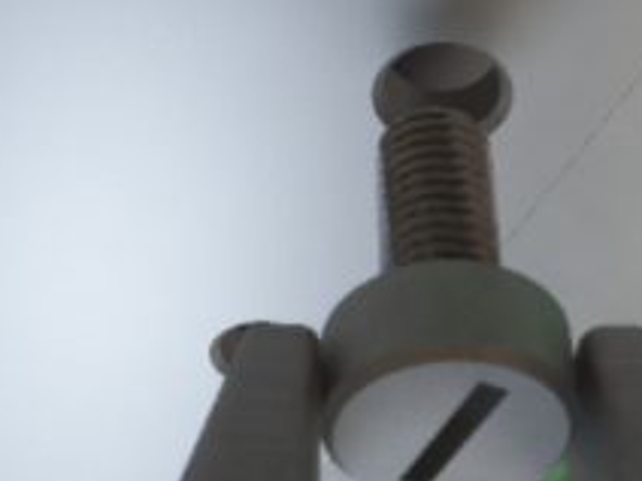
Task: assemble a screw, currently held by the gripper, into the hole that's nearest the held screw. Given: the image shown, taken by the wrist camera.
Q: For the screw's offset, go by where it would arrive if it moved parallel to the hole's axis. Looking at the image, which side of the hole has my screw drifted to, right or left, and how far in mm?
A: Left, 1.0 mm
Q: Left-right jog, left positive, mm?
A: -1.0 mm
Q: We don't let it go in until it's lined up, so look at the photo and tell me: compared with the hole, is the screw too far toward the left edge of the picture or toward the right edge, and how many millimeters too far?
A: Toward the left edge, 1.0 mm
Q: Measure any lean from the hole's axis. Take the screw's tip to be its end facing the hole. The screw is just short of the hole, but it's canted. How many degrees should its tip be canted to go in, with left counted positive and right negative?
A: -2°
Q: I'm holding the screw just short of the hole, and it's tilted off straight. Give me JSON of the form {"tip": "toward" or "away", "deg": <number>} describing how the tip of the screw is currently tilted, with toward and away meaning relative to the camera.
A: {"tip": "away", "deg": 3}
